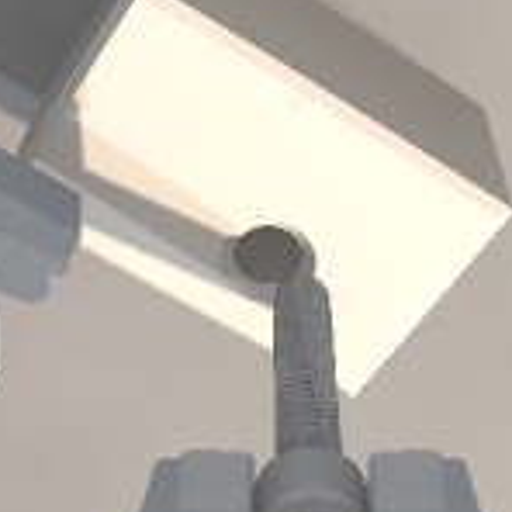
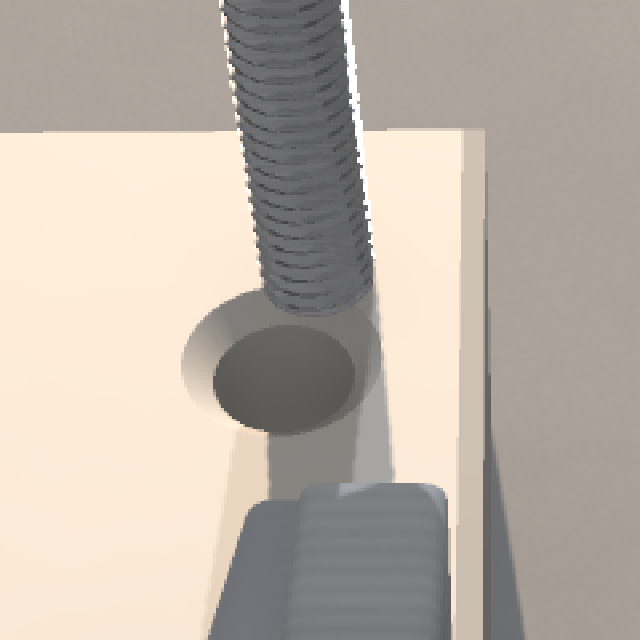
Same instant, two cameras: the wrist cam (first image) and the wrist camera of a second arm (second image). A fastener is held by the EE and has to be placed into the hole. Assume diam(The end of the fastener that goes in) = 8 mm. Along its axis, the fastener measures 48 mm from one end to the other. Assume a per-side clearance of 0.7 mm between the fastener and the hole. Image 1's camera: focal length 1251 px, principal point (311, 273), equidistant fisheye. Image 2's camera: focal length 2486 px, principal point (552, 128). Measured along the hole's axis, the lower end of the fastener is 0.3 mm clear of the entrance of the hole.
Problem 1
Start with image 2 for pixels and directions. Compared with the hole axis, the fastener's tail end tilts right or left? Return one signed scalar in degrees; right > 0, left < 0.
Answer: -1
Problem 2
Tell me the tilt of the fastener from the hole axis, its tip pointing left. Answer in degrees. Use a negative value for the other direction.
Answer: -1
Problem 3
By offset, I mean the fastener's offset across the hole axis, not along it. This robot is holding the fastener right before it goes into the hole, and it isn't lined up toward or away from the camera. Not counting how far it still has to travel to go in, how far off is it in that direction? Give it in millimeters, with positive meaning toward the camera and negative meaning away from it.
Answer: -7 mm
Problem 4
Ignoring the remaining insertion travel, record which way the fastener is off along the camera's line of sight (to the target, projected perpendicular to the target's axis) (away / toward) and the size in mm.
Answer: Away, 7 mm
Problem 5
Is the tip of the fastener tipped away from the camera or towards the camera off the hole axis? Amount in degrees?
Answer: 1 degree towards
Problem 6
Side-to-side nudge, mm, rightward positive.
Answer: -3 mm
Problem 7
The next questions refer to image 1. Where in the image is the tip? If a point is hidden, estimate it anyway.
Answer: (301, 298)
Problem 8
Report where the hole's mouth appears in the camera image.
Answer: (267, 262)
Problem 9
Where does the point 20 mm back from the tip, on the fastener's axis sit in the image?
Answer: (305, 383)
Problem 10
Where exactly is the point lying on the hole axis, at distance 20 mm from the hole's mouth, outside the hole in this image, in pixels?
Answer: (262, 346)
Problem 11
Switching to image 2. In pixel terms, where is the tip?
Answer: (318, 278)
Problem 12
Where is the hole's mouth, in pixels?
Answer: (282, 358)
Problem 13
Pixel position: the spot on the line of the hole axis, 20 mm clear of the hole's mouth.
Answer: (258, 140)
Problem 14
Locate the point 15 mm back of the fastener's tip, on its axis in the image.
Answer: (298, 115)
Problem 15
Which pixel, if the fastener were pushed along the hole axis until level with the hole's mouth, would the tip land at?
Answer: (318, 280)
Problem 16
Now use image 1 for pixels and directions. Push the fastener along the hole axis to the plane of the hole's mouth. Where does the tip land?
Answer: (301, 297)
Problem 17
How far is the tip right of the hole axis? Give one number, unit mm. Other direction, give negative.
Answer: 5
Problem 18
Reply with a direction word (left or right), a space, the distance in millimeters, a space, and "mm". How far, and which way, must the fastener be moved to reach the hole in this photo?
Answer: left 5 mm
